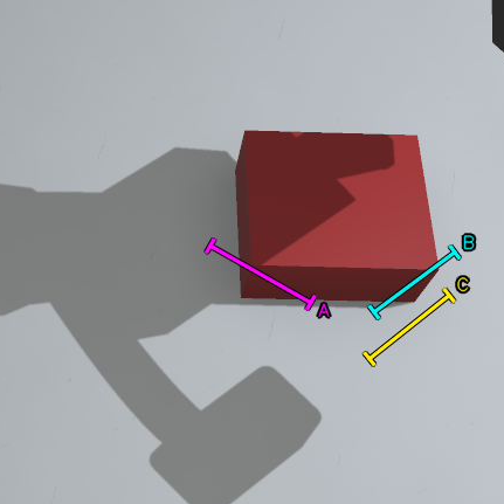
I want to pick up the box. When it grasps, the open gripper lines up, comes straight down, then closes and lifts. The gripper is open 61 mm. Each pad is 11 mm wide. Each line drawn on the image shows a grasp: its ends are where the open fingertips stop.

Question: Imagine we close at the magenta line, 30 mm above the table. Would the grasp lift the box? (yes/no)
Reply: no
